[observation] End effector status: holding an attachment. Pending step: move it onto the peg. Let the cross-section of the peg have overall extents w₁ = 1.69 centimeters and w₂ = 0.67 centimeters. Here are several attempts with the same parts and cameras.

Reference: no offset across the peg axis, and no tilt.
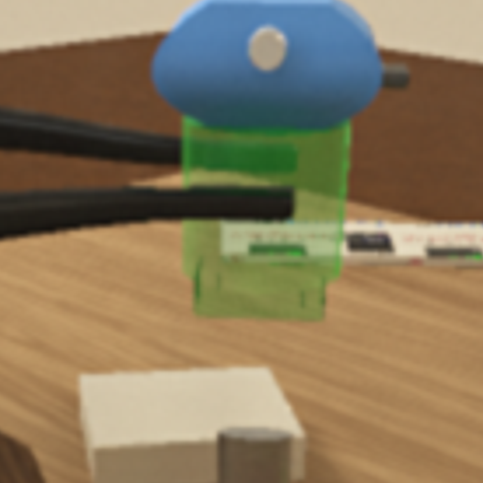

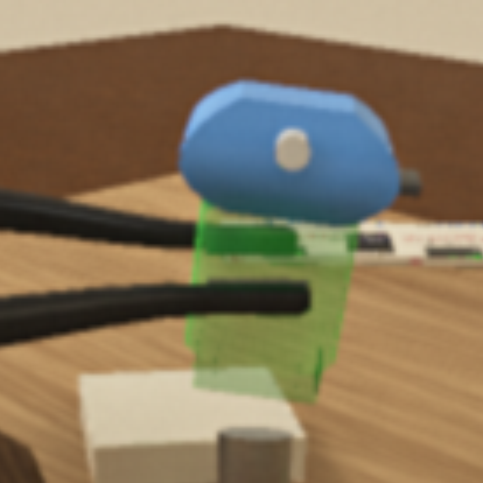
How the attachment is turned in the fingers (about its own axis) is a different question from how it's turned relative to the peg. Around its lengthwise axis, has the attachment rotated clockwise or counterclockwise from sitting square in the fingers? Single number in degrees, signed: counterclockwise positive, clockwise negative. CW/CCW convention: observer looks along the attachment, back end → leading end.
-3.4

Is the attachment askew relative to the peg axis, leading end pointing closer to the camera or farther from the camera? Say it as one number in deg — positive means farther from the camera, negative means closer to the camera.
+0.2

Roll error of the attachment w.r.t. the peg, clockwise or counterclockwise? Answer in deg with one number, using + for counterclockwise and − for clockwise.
+1.1

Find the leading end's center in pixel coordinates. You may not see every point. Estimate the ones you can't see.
[254, 382]

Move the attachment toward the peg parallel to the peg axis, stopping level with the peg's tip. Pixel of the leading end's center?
[253, 432]

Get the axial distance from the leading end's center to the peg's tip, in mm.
11.8

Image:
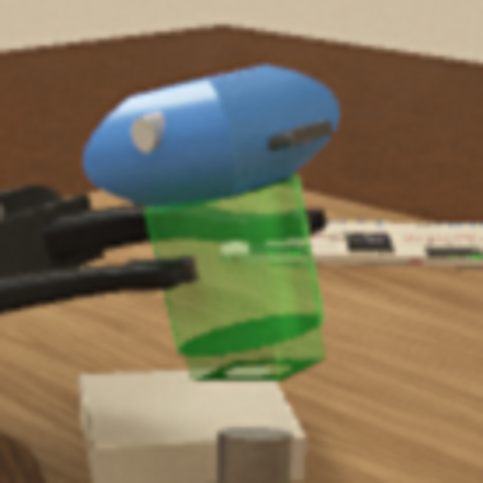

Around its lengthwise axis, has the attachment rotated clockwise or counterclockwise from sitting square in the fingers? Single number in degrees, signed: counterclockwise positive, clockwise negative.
+4.2

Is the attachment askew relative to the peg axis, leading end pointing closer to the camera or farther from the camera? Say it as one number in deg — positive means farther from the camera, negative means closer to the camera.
-7.6

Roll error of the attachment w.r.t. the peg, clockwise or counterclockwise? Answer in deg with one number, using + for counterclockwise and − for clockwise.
-37.5

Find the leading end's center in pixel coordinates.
[257, 370]

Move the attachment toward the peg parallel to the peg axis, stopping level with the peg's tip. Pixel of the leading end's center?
[255, 433]

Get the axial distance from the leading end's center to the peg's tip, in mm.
14.7

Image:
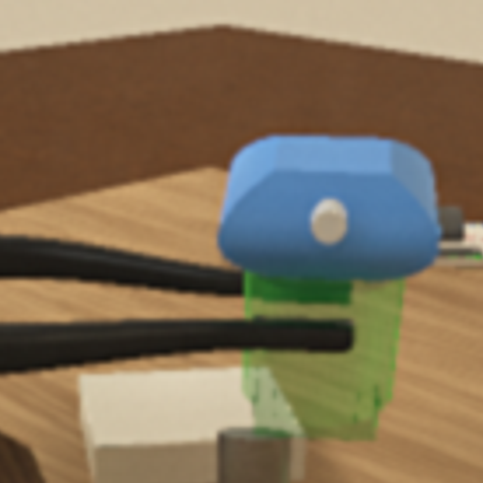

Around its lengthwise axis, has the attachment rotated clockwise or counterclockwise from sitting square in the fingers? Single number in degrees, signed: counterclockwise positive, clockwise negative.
0.0

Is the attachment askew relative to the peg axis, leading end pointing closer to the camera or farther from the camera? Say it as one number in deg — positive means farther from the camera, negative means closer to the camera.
+9.0

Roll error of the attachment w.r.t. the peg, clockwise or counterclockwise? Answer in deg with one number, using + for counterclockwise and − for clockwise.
-1.0

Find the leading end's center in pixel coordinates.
[314, 419]

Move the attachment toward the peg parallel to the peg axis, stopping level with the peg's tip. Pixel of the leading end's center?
[314, 432]

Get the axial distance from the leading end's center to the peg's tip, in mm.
3.3

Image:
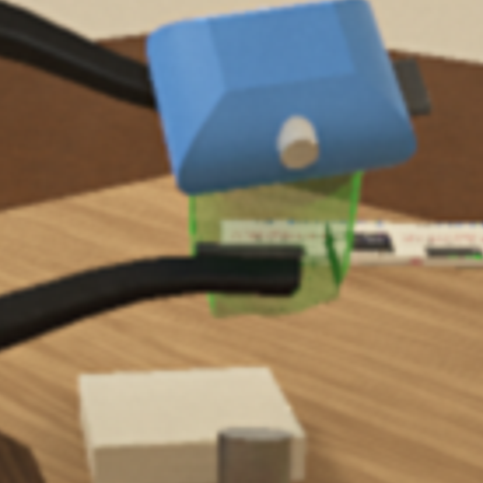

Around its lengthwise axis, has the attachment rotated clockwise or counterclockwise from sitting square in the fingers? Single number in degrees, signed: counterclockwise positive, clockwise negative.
+14.4

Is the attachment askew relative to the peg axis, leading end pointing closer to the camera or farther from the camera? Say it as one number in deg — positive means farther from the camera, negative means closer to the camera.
+33.0

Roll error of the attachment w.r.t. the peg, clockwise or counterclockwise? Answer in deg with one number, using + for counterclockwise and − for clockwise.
+14.4

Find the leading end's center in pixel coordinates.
[269, 279]

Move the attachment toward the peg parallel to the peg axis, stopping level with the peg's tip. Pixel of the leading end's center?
[262, 431]

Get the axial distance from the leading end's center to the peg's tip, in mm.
34.3

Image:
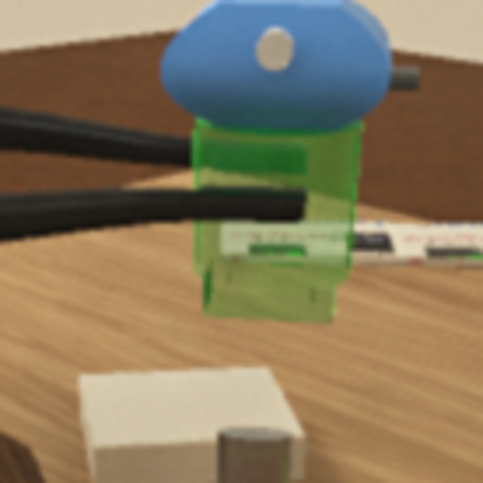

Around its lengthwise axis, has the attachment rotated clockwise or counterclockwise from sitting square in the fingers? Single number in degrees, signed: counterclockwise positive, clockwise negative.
-2.9

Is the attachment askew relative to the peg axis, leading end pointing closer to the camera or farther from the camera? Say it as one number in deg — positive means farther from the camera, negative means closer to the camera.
0.0

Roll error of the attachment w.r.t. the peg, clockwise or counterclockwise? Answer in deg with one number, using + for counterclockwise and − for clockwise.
-2.9

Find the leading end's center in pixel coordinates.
[270, 308]

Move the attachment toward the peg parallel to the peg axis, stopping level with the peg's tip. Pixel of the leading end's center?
[265, 433]

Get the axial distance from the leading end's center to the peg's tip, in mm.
28.6

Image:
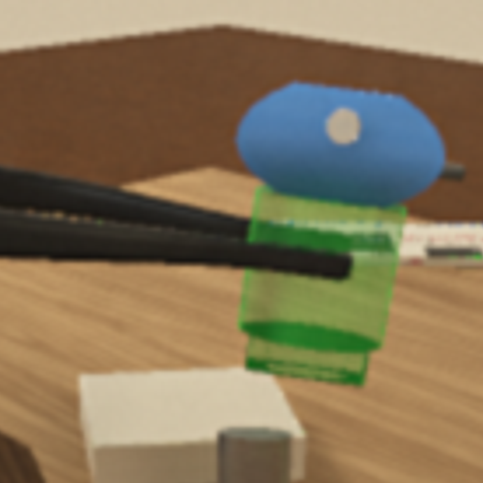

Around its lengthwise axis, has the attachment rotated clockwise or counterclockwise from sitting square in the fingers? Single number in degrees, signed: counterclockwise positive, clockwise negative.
+0.9

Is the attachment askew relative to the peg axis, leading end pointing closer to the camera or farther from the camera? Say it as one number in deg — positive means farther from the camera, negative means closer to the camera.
-9.0

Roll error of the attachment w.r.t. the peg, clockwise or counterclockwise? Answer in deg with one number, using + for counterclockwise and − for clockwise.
-1.3

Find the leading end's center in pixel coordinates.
[304, 371]

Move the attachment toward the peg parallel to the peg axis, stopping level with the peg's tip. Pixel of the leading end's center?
[302, 414]

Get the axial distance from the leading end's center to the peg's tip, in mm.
10.5

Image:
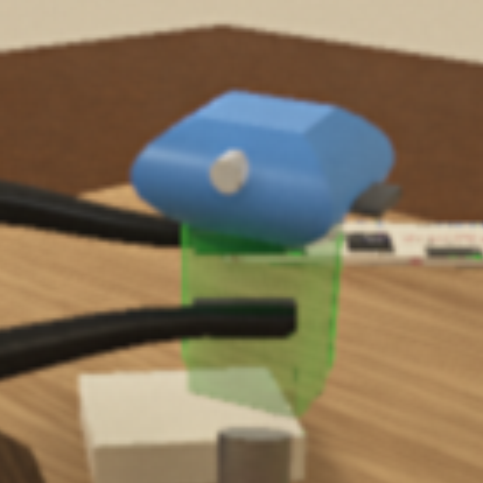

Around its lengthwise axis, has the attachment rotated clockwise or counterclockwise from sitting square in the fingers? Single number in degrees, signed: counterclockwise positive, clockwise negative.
-26.0

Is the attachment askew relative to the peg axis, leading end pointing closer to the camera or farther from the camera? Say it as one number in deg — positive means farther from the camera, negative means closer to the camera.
+6.6

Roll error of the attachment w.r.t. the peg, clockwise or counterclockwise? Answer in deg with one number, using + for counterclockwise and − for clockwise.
-21.7

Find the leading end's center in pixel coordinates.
[256, 389]

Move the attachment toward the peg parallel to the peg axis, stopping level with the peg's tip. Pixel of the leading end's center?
[254, 432]

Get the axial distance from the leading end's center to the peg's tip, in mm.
10.2
